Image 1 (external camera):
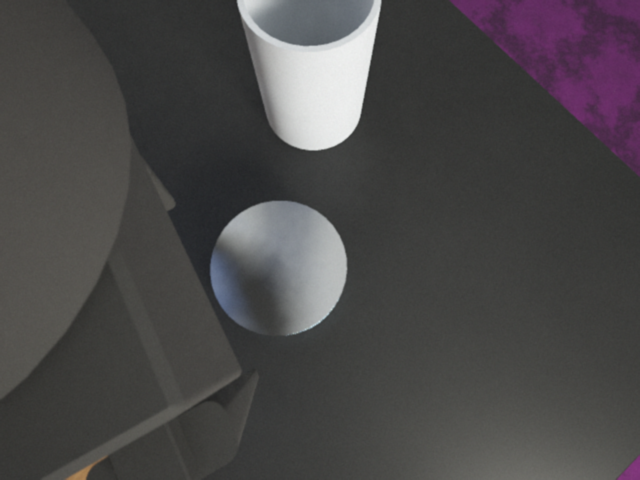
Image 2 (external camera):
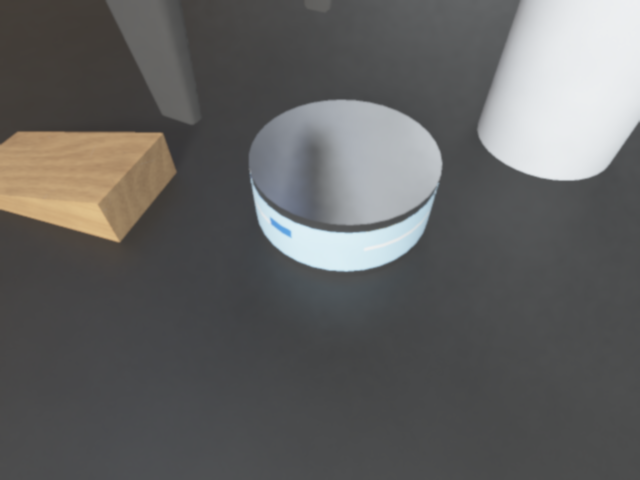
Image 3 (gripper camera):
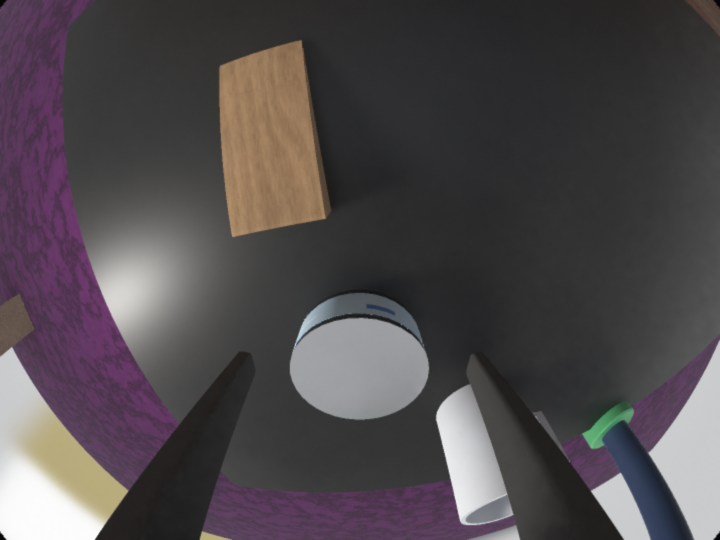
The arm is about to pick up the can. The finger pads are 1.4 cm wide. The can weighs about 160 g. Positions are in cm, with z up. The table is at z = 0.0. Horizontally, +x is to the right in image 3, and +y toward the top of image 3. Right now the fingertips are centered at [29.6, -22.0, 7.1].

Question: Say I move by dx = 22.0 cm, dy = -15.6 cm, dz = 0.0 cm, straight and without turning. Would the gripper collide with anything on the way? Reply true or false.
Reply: true

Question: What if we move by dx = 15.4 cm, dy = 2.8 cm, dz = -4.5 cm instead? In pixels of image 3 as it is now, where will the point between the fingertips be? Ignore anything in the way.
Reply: [588, 269]

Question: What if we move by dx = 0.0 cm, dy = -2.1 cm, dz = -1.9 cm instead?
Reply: [360, 373]

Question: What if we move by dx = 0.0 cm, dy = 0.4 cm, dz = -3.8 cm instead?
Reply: [361, 314]

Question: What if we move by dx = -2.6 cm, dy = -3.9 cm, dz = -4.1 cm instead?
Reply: [320, 369]
